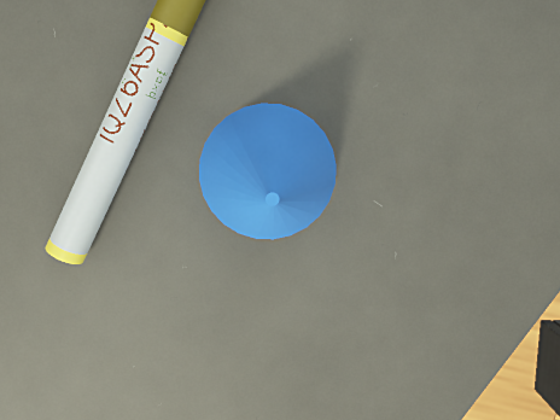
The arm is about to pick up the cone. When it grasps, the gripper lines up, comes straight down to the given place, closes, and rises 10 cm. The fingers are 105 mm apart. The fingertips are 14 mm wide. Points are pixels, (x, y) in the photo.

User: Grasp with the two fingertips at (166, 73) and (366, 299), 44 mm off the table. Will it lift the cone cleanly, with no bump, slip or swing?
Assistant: Yes
